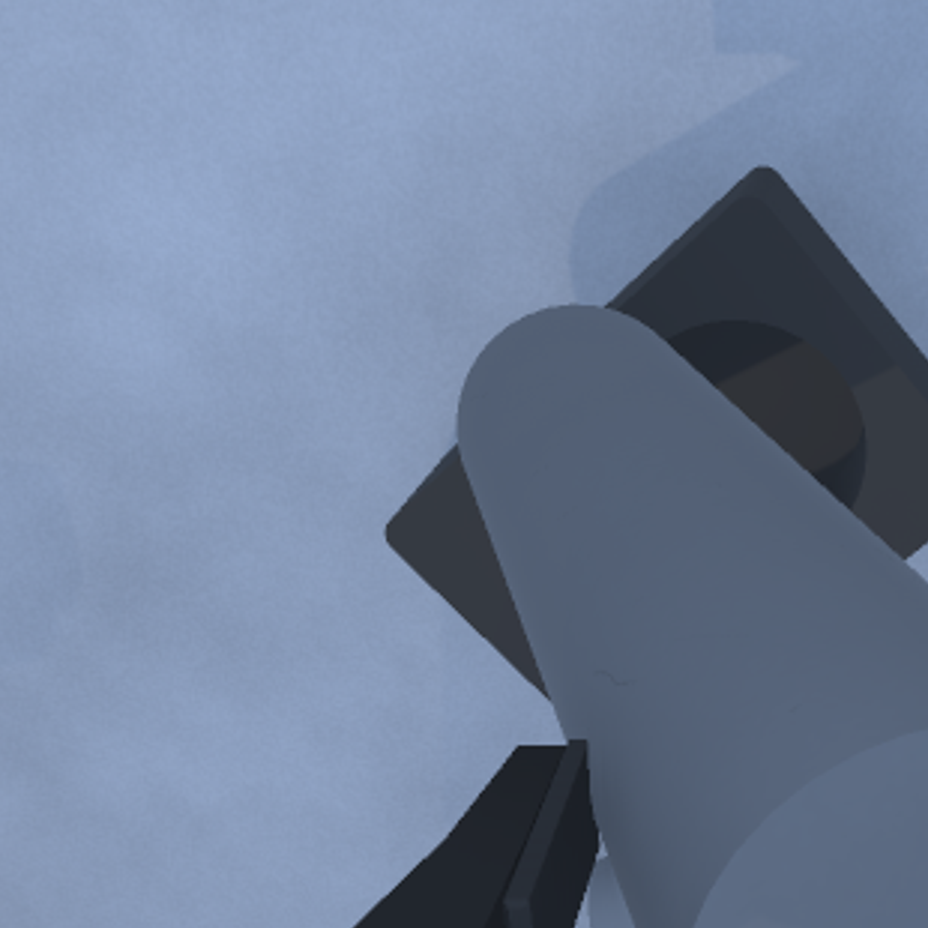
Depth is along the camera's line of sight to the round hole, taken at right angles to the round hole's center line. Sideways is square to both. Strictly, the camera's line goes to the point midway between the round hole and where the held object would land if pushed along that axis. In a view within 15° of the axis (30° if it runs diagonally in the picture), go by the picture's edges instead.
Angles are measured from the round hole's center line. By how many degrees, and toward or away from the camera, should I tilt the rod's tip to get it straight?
9 degrees, toward the camera.

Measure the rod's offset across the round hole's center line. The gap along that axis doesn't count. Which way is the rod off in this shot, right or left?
It's off to the left.

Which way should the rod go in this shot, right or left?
It should go right.

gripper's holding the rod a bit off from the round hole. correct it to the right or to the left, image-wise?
to the right

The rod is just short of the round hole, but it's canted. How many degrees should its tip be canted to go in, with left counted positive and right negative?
-16°

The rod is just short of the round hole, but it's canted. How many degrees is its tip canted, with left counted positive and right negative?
+16°
